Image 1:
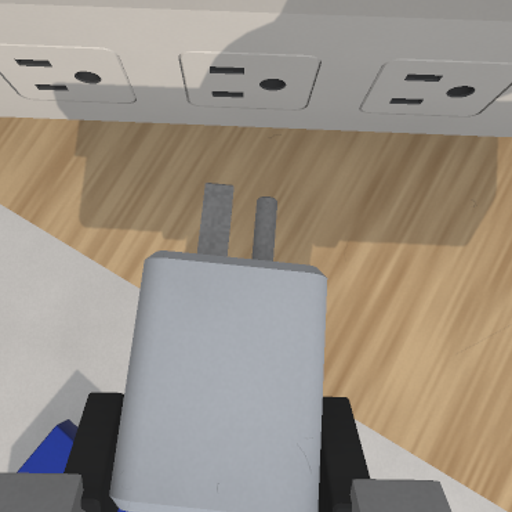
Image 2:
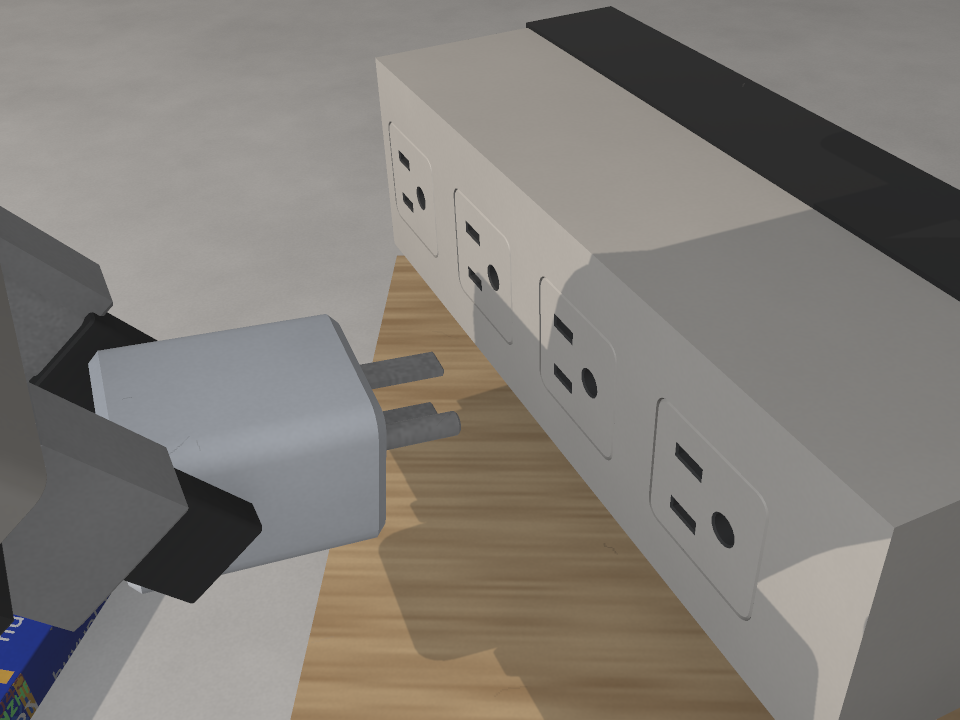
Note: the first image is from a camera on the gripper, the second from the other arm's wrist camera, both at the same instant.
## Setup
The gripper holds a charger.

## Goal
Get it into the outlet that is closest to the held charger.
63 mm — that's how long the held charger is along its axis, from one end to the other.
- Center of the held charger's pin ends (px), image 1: (241, 196)
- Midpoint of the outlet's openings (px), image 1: (248, 83)
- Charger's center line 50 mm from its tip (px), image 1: (219, 430)
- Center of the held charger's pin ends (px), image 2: (446, 404)
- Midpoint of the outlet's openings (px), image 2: (574, 367)
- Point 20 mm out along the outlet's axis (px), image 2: (486, 395)
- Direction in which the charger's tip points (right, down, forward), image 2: [0.93, -0.17, 0.33]
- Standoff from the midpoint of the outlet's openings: 28.4 mm
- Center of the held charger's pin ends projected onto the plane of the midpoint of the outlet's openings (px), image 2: (574, 363)
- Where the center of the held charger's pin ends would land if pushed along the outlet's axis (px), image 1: (246, 82)
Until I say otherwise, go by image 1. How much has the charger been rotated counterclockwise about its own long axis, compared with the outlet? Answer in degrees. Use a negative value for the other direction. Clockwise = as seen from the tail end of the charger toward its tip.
-2
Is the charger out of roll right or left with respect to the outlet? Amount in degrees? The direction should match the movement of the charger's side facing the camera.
Right, 2 deg
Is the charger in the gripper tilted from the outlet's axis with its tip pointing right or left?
Right
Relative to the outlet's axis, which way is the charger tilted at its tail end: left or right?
Left
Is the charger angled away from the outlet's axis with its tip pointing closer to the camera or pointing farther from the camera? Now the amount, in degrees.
Farther, 6 deg
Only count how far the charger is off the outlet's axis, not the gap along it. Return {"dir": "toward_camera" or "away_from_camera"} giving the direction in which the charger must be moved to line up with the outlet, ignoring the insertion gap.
{"dir": "away_from_camera"}
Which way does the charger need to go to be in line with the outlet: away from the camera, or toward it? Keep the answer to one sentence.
It needs to go away from the camera.
